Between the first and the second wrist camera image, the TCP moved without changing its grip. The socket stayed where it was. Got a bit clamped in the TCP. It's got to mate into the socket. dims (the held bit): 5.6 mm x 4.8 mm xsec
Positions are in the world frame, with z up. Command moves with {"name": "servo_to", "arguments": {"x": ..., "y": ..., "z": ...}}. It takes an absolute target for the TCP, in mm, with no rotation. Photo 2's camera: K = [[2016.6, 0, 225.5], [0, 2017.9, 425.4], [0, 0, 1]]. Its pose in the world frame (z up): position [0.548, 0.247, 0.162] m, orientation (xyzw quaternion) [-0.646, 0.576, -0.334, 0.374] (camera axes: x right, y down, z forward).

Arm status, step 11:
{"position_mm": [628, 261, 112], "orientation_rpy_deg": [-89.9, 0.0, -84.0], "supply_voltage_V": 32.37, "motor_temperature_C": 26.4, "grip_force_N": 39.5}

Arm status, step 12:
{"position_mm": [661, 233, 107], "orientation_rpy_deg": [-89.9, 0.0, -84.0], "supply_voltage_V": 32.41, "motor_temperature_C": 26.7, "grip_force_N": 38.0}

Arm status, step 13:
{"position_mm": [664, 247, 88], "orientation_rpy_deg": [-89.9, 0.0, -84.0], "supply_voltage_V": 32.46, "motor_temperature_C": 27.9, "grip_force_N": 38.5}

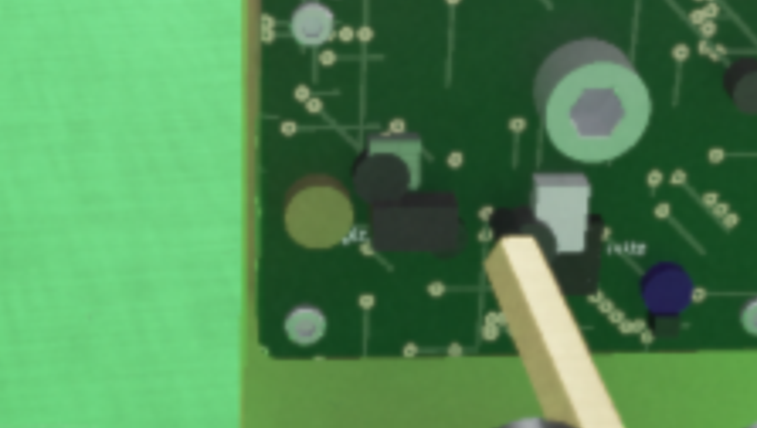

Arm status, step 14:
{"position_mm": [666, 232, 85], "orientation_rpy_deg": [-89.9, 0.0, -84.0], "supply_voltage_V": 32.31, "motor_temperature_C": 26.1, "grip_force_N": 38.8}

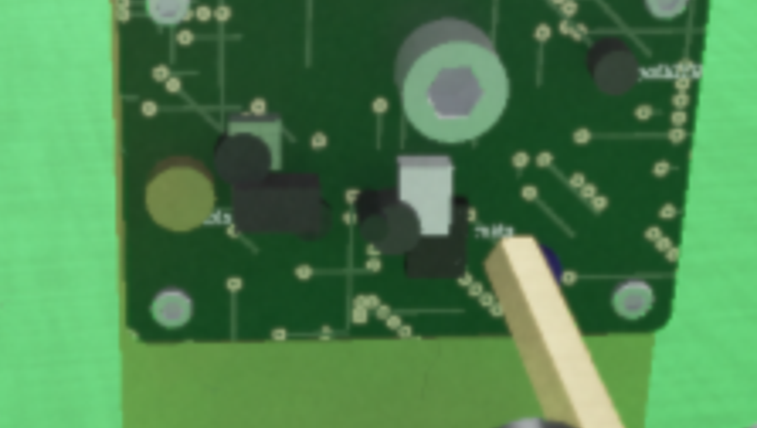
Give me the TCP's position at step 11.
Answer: [628, 261, 112]
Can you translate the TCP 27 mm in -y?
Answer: {"name": "servo_to", "arguments": {"x": 666, "y": 205, "z": 85}}
